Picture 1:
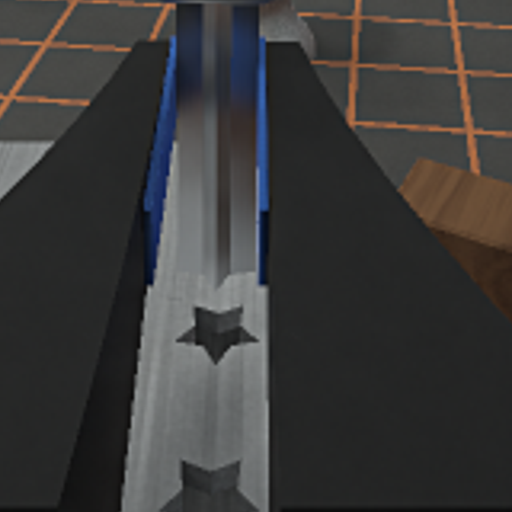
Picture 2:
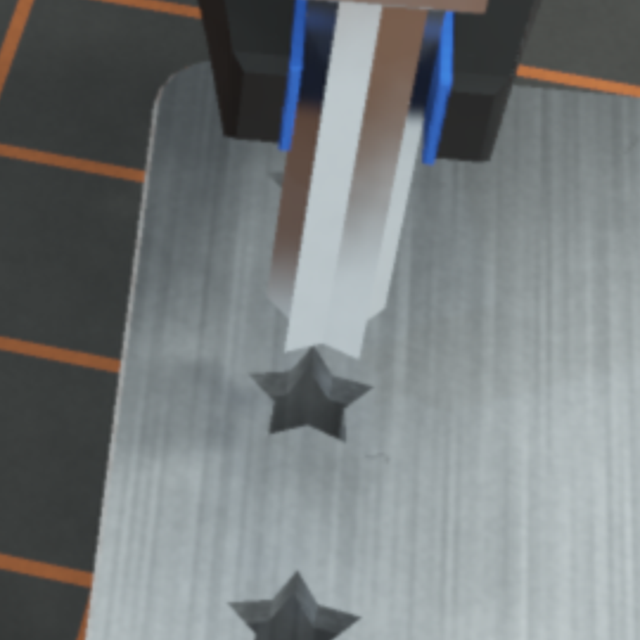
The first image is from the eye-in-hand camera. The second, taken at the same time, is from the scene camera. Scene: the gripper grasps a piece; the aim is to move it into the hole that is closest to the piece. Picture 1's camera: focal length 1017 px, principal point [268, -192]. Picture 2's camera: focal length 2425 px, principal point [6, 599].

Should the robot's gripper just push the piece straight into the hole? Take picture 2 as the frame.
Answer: Yes. It's lined up and straight, so guide it straight in.
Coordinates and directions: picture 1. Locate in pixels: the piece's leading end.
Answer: [217, 262]
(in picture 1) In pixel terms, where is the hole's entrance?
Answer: [217, 330]
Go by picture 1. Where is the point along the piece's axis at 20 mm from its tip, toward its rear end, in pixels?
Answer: [217, 120]
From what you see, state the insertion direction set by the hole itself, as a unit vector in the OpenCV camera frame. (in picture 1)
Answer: [-0.01, 0.97, 0.25]
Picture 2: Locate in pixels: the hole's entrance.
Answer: [309, 396]
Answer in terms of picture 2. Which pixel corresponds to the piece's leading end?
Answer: [324, 316]
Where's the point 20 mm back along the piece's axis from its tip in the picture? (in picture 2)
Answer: [355, 139]
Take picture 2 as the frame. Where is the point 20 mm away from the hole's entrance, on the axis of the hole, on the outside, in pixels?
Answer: [338, 234]
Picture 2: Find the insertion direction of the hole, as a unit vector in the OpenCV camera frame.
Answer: [-0.01, 0.56, 0.83]
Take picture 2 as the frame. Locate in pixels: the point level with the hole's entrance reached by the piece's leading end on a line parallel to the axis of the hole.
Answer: [310, 396]
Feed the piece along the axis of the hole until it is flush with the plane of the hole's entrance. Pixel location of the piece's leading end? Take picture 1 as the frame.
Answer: [217, 331]
